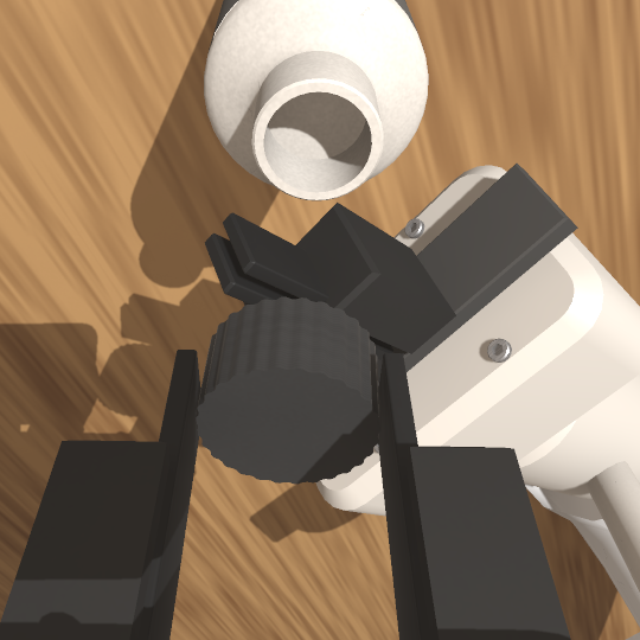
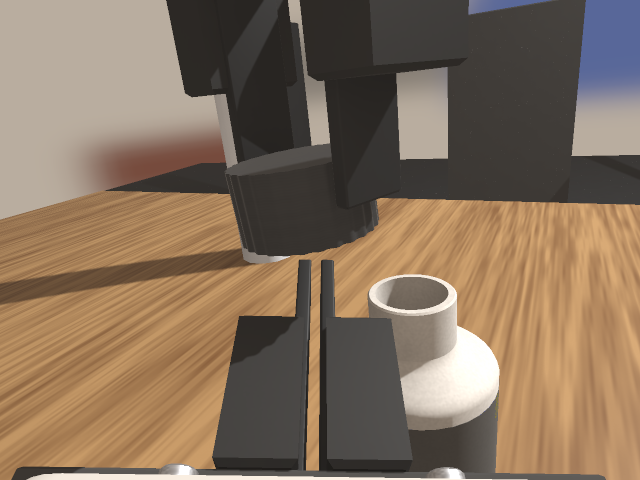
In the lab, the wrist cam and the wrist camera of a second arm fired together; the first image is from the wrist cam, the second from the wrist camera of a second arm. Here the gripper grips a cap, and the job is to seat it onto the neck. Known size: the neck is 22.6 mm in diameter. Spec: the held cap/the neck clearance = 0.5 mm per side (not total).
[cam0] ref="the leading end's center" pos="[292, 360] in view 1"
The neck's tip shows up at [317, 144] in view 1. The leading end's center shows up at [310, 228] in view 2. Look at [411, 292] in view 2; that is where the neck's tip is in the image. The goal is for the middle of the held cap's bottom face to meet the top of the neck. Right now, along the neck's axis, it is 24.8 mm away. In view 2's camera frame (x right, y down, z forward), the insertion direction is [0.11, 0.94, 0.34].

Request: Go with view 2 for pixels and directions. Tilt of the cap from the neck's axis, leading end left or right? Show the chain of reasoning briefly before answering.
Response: Leading end at [310, 228]
10 mm back along its center line: [301, 181]
If it were straight, that would be at [304, 181]
The difference has a component of 3.1 px left
At about 4.96 px/mm, that's 3.1 / 4.96 = 0.6 mm
Its tail end leans asin(0.6 / 10) = 3° that way, so its leading end points right
Final answer: Right
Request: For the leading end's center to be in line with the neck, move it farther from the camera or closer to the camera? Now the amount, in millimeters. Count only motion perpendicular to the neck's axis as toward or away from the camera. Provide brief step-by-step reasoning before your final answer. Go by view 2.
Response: View 2: leading end at [310, 228], neck at [411, 292]
View 1: leading end at [292, 360], neck at [317, 144]
Let g be the gap along the axis, d the offset away from view 2's camera, and s the offset to the right in view 2
s ≈ -21.9 mm
In view 2 it looks 13.3 mm out along the axis: 0.89 g + 0.46 d + 0.05 s = 13.3
In view 1 it looks 35.2 mm out along the axis: 0.44 g - 0.68 d - 0.59 s = 35.2
Solving: g = 24.8 mm, d = -16.7 mm
Final answer: Farther, 16.7 mm
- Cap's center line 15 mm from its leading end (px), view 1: [287, 431]
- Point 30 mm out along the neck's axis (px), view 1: [321, 243]
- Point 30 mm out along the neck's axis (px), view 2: [406, 177]
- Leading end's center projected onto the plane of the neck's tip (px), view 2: [322, 332]
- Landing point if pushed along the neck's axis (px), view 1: [293, 273]
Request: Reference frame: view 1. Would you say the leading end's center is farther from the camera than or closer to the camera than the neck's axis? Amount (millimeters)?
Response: Farther, 27.3 mm
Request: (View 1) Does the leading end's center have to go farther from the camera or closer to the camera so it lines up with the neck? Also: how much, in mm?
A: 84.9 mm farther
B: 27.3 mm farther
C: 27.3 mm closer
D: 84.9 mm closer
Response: C
